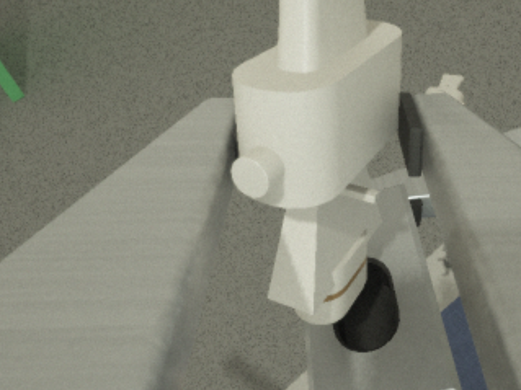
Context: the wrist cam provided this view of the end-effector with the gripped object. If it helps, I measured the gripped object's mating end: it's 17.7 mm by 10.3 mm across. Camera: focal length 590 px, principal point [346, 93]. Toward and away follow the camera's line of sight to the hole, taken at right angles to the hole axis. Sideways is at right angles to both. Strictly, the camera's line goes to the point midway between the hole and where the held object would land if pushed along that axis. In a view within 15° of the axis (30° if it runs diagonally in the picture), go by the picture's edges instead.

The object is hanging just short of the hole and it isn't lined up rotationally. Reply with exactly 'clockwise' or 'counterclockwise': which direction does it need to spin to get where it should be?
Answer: counterclockwise
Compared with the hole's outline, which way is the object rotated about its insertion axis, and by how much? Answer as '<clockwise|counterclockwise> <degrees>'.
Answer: clockwise 31.6
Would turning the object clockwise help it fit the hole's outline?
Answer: No.
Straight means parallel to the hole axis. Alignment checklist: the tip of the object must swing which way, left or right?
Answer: right
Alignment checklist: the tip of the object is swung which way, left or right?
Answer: left
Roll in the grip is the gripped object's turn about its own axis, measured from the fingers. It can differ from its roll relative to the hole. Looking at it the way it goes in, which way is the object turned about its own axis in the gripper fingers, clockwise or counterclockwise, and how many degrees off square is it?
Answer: 28.5° clockwise
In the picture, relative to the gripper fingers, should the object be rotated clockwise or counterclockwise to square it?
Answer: It should be rotated counterclockwise.
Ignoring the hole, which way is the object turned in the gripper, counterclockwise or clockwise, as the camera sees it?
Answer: It's turned clockwise in the gripper.
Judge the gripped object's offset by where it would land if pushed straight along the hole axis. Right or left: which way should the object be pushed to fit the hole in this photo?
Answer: It should be pushed to the right.
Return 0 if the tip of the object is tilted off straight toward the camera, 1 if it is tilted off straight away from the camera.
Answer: 0
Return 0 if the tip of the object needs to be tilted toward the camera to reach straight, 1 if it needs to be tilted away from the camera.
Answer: 1
